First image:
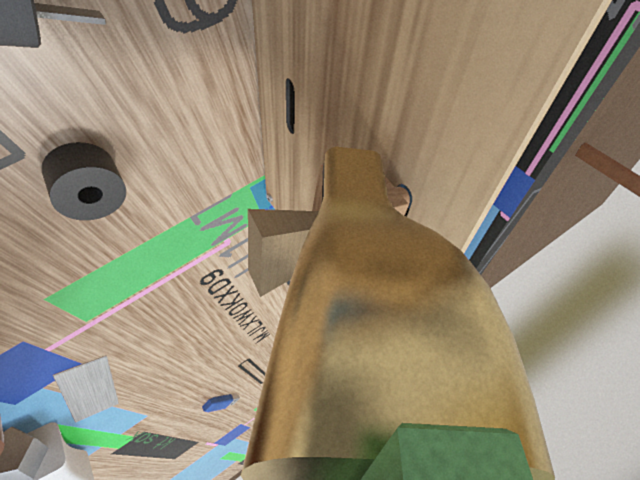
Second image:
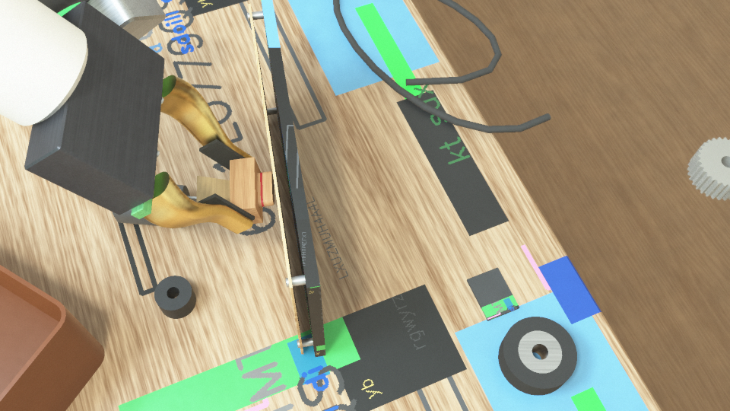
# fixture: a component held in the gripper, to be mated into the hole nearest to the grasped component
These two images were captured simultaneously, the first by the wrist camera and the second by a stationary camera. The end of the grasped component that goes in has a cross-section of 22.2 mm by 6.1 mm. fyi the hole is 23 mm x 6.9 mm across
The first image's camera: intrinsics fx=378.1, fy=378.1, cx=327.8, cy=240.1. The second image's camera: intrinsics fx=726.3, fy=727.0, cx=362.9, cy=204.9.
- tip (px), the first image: [395, 216]
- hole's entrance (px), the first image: [397, 214]
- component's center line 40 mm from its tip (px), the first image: [269, 251]
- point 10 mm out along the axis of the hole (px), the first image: [371, 227]
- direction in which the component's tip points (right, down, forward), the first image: [0.88, -0.25, 0.40]
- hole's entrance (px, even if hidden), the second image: [275, 188]
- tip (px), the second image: [273, 188]
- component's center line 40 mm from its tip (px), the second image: [205, 196]
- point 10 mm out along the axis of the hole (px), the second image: [258, 190]
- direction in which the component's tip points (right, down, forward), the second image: [0.99, -0.12, -0.04]
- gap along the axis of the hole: 1.3 mm
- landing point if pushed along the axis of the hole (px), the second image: [275, 187]
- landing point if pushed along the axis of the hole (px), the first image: [398, 215]
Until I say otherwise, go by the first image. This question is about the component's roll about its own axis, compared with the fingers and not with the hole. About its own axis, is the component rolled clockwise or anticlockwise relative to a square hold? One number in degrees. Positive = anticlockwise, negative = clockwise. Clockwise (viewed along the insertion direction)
-4
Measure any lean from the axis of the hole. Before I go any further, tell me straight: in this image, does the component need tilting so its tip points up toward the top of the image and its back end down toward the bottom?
Yes
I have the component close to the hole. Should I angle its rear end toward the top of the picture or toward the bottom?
Bottom
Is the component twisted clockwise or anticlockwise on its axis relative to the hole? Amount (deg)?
0 deg
